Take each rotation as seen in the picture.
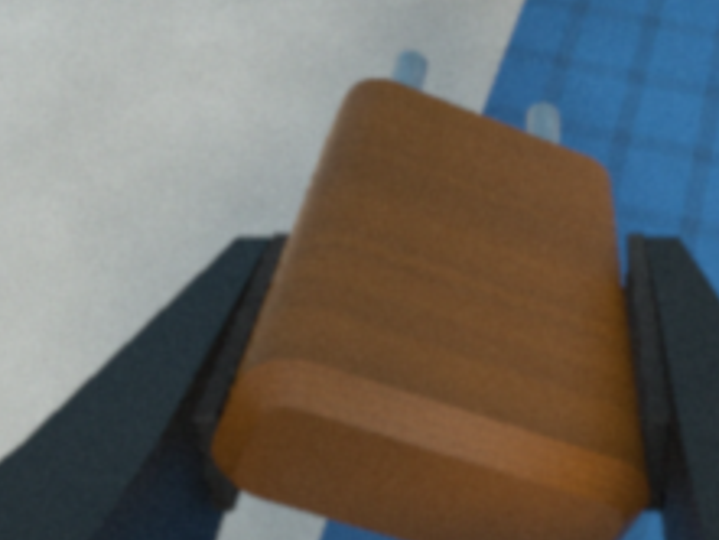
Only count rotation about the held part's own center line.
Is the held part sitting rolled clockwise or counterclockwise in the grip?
Clockwise
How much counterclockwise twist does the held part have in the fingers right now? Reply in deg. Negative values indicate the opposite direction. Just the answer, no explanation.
-25.2
